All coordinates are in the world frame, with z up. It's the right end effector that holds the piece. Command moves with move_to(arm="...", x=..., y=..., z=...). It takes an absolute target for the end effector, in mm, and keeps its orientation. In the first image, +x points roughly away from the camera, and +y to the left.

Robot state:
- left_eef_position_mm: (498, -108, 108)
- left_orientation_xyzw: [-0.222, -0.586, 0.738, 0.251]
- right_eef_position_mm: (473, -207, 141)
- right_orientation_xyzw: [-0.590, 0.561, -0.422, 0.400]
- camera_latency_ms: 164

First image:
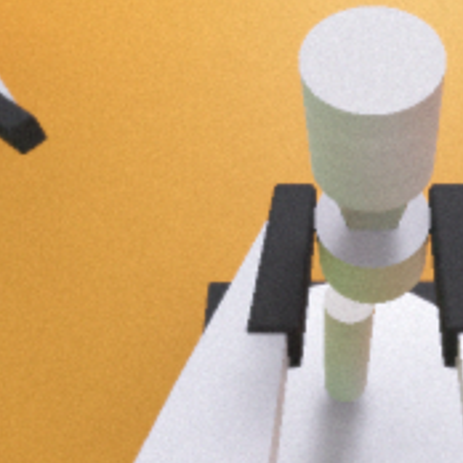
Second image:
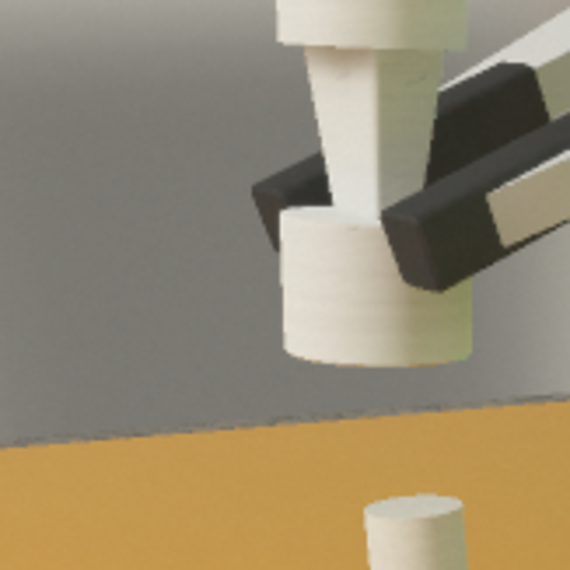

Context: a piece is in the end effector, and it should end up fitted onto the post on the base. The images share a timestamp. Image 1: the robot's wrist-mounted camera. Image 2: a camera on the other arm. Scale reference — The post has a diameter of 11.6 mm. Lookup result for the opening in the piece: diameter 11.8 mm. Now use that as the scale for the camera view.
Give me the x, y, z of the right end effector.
(473, -207, 141)

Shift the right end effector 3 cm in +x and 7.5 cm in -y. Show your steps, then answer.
Now at (473, -207, 141)
Move by (30, -75, 0)
x: 473 + 30 = 503
y: -207 - 75 = -282
z: 141 + 0 = 141
=> move_to(arm="right", x=503, y=-282, z=141)

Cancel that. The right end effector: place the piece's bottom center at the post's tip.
move_to(arm="right", x=473, y=-203, z=123)
